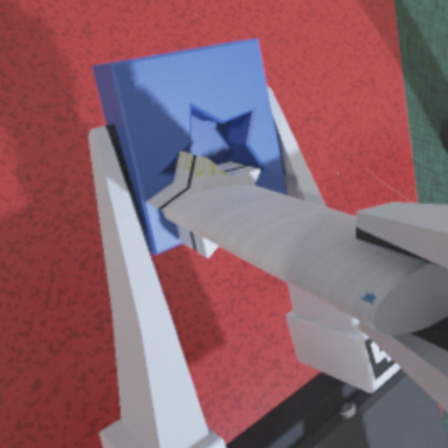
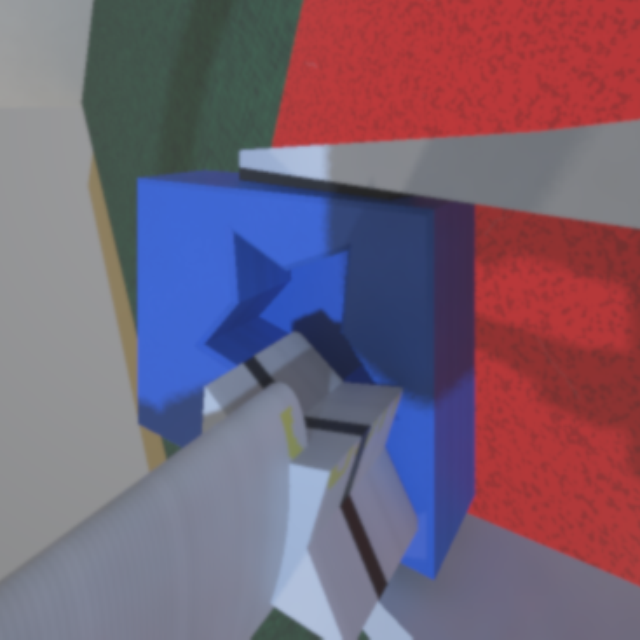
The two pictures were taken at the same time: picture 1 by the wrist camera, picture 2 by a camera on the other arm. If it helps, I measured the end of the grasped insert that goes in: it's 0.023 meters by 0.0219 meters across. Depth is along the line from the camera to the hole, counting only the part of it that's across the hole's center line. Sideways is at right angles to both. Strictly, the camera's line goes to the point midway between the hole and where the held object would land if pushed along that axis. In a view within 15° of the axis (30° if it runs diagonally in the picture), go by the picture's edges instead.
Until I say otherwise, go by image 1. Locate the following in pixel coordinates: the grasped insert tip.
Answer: (193, 193)

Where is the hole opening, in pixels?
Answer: (219, 154)

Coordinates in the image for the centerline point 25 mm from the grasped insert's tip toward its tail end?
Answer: (240, 211)

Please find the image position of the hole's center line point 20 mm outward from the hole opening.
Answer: (257, 162)

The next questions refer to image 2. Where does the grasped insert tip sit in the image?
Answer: (334, 431)

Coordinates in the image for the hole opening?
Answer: (282, 338)

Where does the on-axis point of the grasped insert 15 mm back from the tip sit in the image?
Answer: (256, 511)

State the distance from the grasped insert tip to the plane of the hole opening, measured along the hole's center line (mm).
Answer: 0

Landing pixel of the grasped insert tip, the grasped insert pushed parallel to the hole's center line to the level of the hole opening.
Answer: (335, 430)

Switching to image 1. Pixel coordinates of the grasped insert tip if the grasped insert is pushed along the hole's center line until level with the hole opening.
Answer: (193, 193)

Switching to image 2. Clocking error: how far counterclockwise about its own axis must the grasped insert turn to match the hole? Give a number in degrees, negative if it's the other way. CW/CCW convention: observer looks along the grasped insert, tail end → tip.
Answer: 11.6

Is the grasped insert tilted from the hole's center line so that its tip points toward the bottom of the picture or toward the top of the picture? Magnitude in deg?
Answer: 0.6 degrees up

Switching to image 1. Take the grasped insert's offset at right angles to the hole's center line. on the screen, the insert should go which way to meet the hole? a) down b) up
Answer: b
